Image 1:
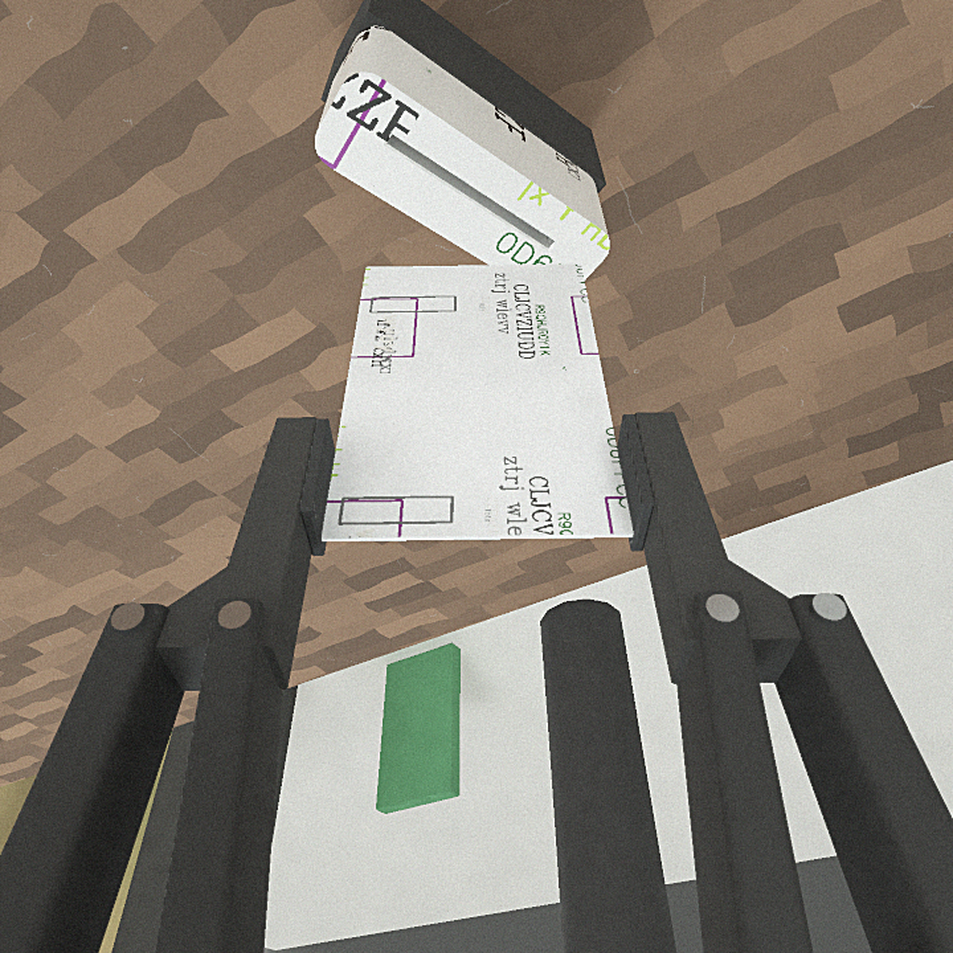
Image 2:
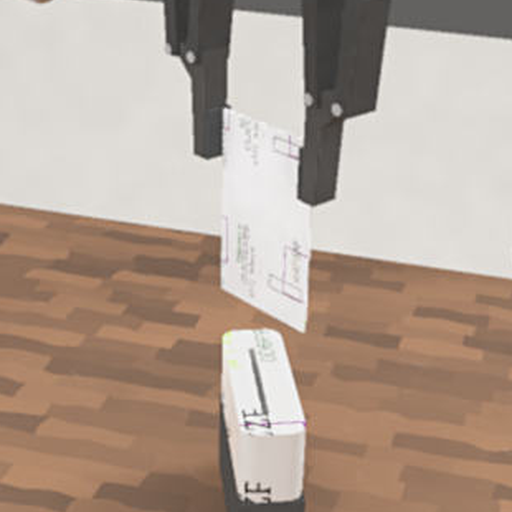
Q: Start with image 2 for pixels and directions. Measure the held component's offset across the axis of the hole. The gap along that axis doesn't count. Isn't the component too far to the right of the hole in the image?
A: Yes

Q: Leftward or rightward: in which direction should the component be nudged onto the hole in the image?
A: Leftward

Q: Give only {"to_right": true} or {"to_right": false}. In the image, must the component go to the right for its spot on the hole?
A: {"to_right": false}

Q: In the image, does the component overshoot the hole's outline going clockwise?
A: No.
